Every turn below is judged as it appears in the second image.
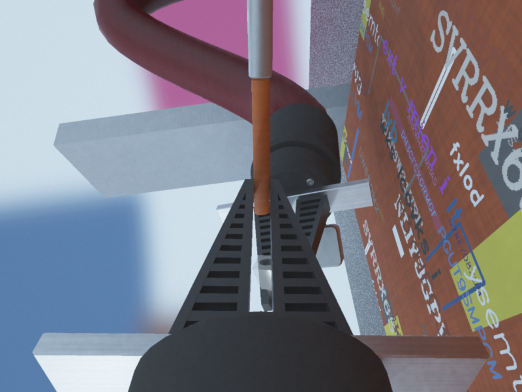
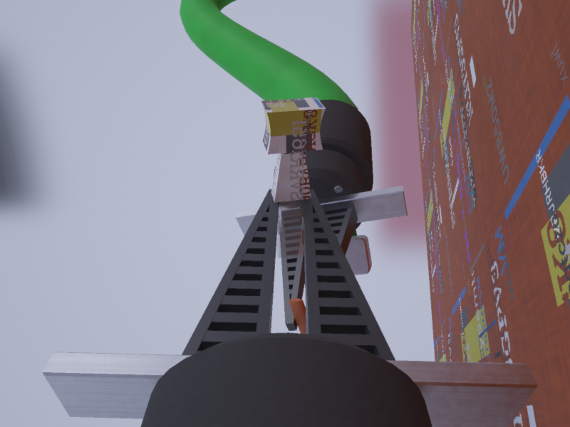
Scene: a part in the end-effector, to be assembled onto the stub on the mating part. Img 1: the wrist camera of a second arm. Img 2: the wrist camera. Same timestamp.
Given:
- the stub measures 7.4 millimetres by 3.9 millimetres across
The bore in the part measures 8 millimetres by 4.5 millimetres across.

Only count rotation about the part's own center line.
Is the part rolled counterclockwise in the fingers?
yes
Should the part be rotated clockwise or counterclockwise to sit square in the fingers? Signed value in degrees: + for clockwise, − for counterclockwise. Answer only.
13
